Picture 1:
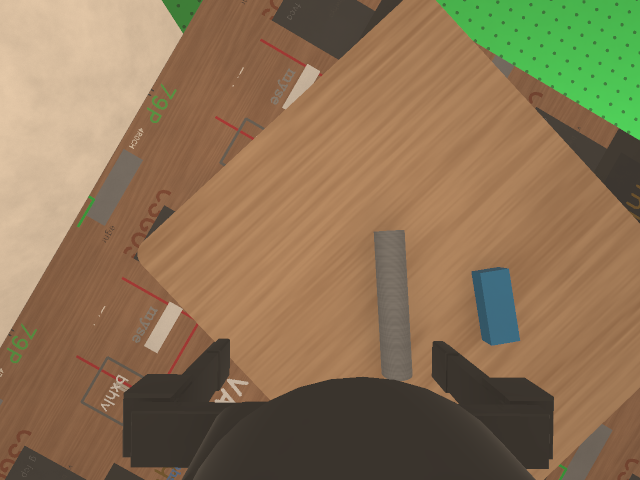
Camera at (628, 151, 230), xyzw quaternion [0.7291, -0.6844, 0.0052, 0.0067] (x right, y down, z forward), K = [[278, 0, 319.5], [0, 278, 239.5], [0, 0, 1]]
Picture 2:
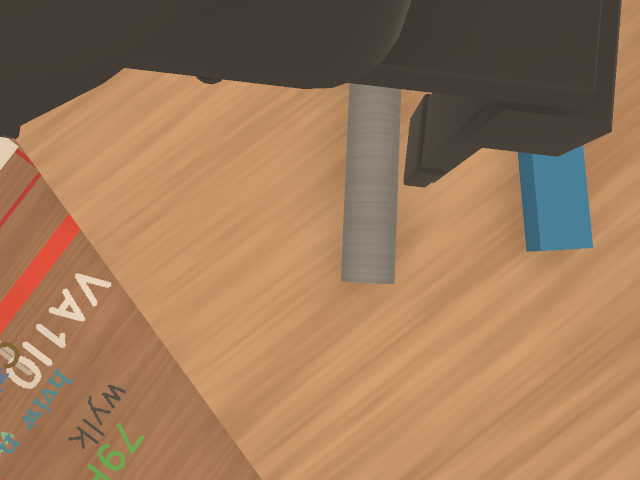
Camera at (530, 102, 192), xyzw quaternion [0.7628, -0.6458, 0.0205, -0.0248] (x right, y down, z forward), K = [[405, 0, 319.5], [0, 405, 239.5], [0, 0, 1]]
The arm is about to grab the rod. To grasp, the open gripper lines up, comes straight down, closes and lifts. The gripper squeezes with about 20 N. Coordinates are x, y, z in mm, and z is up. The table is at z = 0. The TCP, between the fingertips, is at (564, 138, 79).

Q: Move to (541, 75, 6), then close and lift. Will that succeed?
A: Yes
